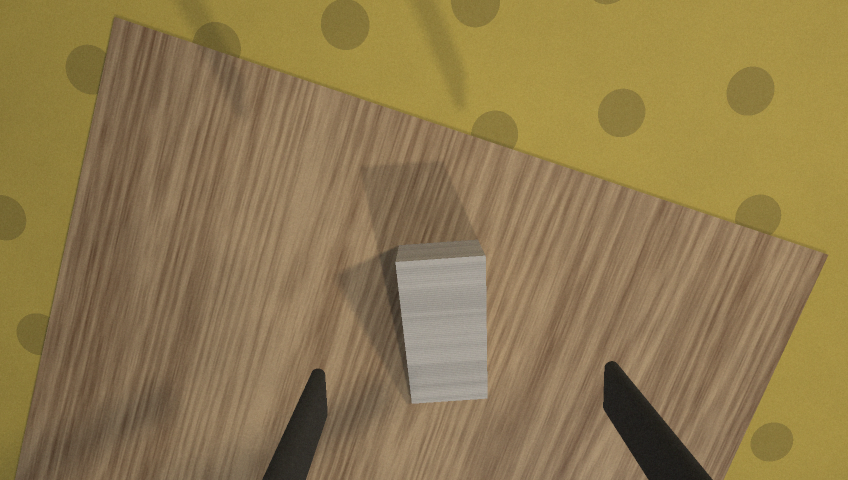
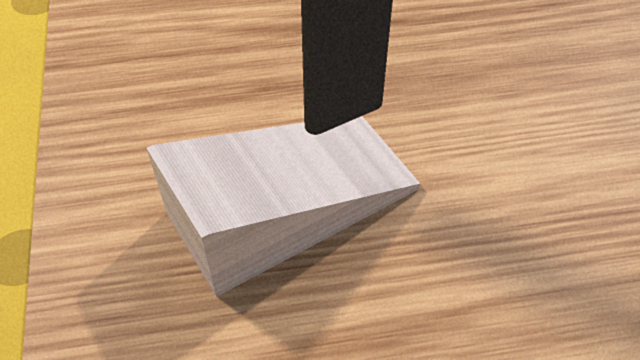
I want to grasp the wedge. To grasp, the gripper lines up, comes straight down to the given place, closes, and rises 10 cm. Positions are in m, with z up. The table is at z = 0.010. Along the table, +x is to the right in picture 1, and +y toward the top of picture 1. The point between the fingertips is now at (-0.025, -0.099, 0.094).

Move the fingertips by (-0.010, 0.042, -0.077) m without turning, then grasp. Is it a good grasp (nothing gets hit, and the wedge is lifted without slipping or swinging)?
No

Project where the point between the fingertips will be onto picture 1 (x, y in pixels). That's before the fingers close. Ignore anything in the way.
(430, 213)

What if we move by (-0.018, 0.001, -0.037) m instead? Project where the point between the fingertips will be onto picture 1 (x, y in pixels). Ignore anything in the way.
(408, 341)

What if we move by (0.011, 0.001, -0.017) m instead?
(494, 363)
